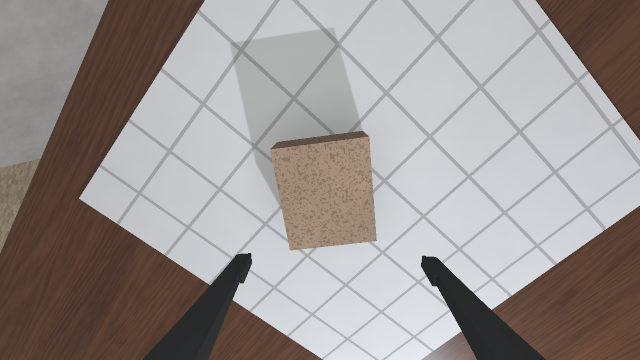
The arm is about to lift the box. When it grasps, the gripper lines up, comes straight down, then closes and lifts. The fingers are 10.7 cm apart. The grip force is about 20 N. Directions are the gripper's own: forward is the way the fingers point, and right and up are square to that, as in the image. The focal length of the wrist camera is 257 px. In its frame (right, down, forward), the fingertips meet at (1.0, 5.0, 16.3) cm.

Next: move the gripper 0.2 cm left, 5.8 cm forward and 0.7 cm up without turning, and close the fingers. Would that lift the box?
Yes
